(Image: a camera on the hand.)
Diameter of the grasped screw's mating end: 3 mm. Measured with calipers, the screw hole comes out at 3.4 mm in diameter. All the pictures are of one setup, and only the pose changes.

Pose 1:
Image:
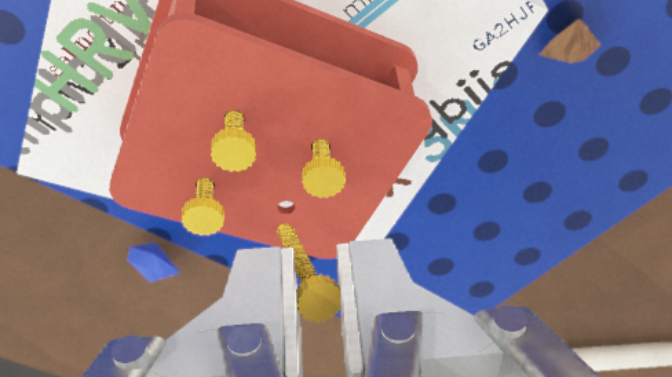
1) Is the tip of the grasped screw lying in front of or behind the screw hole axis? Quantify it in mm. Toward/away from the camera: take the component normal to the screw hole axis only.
2 mm in front
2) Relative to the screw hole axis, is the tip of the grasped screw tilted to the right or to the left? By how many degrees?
11° left
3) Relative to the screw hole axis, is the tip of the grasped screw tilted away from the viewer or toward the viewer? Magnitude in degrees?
19° away
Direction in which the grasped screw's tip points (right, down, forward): [-0.28, -0.49, 0.83]
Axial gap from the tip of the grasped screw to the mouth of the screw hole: 8 mm

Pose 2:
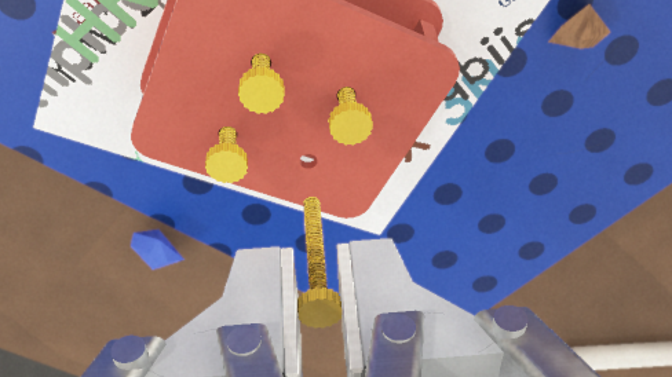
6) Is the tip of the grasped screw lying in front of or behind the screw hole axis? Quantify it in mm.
0 mm
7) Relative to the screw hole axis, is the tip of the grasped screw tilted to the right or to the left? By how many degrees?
0°
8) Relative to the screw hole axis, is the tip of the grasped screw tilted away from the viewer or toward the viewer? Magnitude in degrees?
0°
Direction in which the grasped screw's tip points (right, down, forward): [-0.09, -0.74, 0.67]
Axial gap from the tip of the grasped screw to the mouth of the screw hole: 11 mm

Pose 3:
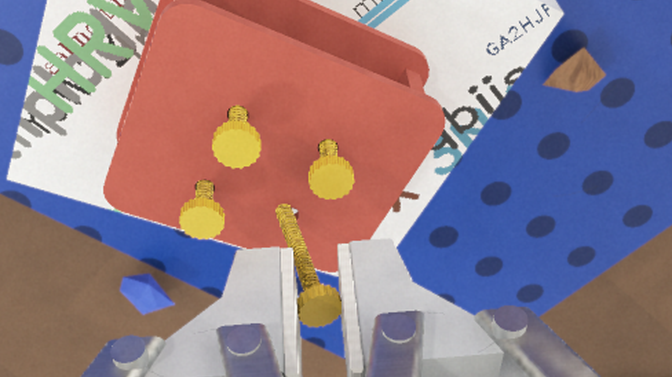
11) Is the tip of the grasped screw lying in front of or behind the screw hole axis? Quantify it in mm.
2 mm in front
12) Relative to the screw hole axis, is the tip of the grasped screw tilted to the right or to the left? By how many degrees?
12° left
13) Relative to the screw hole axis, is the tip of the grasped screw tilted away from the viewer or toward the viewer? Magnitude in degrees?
1° away
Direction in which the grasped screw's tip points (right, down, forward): [-0.29, -0.67, 0.68]
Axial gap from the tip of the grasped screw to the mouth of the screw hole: 1 mm

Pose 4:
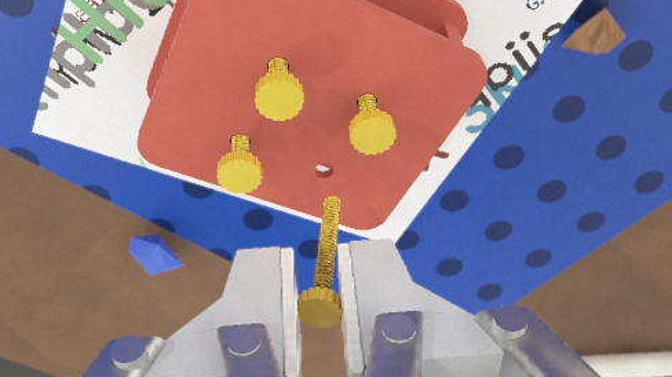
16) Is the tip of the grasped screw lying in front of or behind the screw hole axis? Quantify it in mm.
4 mm behind
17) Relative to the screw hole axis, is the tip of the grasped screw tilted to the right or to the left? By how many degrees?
9° right
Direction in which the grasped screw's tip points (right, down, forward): [0.06, -0.74, 0.67]
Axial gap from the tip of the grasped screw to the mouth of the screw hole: 4 mm
